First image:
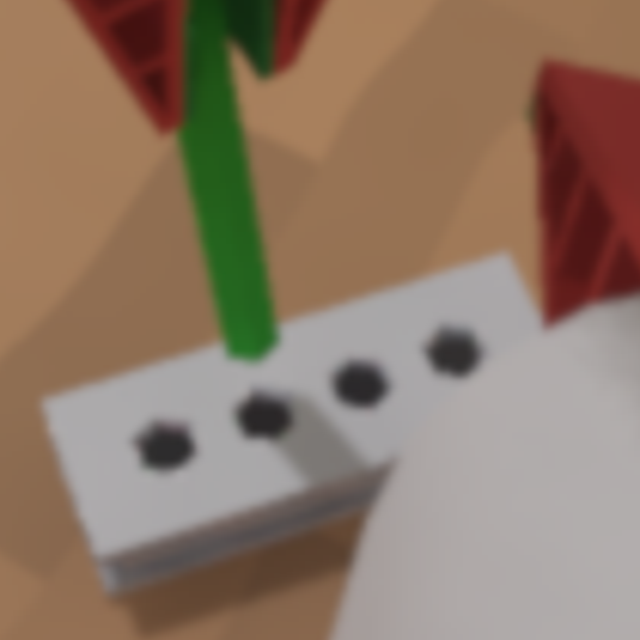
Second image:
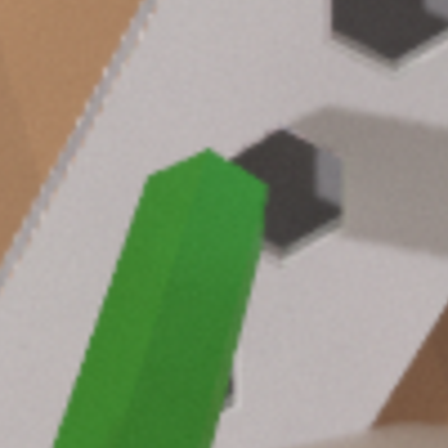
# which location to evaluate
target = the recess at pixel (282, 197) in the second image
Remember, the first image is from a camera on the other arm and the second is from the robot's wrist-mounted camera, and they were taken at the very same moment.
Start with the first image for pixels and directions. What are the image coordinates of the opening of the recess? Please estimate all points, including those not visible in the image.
(264, 413)
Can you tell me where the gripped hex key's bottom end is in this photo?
(250, 340)
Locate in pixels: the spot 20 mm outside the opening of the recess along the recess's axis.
(260, 339)
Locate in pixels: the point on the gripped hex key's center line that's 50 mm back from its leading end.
(204, 104)
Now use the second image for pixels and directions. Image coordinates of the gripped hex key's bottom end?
(205, 210)
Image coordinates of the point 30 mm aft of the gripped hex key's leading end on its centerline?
(149, 397)
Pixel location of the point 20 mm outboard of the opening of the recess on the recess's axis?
(278, 300)
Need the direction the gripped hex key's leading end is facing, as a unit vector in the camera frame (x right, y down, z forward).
[0.23, -0.50, 0.83]
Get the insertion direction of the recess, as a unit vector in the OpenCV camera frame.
[0.16, -0.48, 0.86]
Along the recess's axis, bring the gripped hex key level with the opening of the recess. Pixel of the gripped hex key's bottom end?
(210, 155)
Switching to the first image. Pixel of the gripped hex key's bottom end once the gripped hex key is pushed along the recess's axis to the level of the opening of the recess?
(253, 381)
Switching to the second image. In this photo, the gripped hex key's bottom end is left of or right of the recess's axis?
left
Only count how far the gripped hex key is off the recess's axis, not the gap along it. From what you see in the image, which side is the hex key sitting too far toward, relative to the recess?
The left
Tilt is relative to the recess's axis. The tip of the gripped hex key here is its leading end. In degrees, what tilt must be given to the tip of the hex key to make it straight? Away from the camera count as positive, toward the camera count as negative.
+2°
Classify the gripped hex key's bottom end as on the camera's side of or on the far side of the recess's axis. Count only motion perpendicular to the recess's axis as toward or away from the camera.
camera's side
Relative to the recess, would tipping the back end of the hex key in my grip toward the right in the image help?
Yes
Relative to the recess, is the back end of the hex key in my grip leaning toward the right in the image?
No
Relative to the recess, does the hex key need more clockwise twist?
No.
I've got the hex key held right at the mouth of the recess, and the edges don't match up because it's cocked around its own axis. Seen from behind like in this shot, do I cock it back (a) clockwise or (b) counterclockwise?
b
